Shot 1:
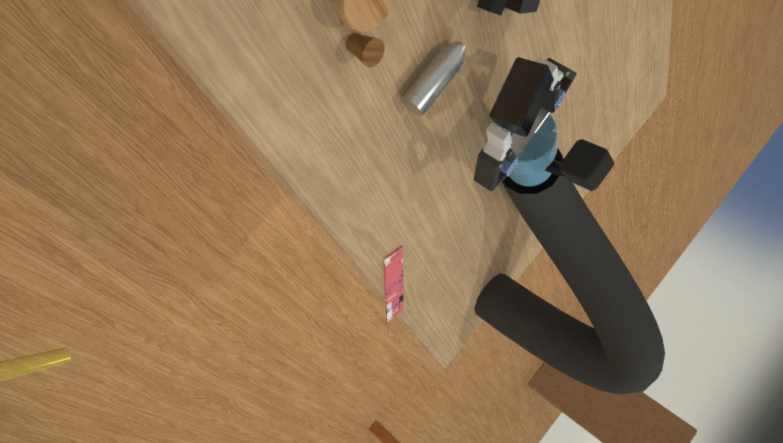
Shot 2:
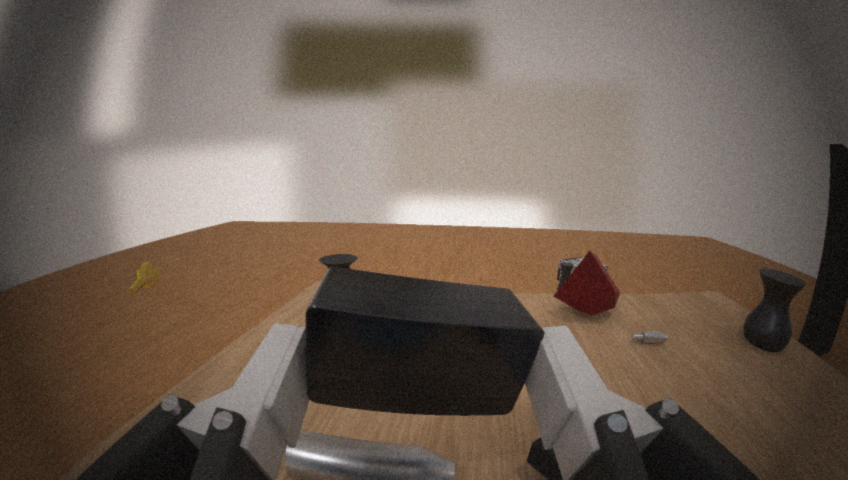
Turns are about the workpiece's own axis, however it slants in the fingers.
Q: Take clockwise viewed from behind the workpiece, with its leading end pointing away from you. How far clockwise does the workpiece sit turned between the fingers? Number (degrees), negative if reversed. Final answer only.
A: 9
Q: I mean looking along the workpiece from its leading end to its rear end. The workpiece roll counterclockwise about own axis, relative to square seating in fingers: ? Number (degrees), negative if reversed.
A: 9
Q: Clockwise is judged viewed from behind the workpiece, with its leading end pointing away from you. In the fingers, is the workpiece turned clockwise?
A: yes
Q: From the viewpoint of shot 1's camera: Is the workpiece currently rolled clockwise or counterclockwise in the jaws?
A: counterclockwise
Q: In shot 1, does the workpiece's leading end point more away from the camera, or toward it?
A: toward
